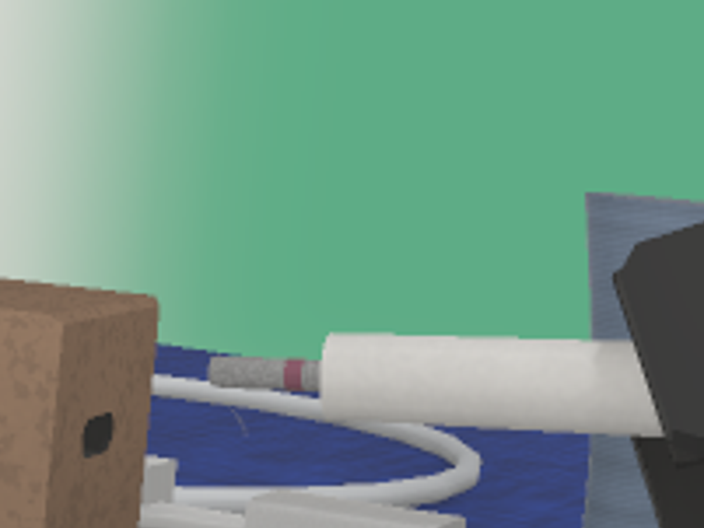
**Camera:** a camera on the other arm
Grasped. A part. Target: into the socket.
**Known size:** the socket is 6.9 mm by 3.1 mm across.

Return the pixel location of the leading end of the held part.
[219, 372]

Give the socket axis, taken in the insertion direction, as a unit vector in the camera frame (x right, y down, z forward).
[-0.98, -0.10, 0.16]

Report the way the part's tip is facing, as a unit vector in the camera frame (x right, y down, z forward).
[-0.99, -0.03, 0.15]

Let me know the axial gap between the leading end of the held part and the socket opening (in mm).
7.1 mm

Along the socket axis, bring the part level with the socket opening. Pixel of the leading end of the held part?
[131, 361]

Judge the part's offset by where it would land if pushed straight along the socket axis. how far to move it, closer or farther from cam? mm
closer, 5.5 mm

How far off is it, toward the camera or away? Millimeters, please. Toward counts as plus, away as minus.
-5.5 mm

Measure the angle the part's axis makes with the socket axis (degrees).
4.3°
